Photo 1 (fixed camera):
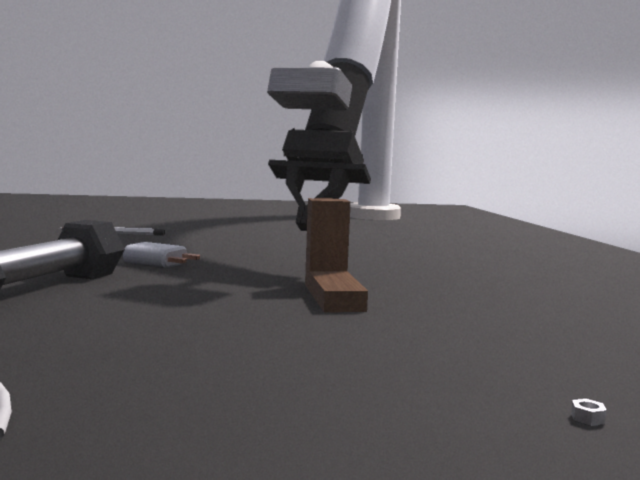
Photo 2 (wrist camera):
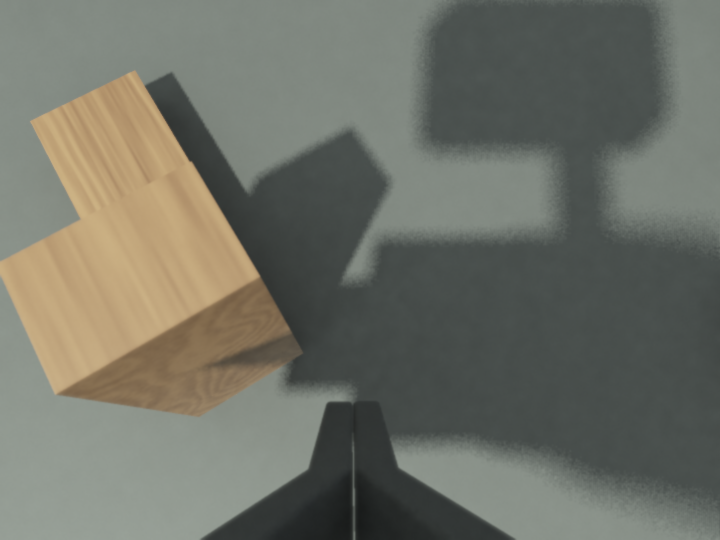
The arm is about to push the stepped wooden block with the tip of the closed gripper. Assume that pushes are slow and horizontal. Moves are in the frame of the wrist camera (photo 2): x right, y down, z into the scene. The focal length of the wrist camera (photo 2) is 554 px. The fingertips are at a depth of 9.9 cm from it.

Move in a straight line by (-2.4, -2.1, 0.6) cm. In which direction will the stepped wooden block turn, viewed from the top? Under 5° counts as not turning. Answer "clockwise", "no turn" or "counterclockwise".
no turn
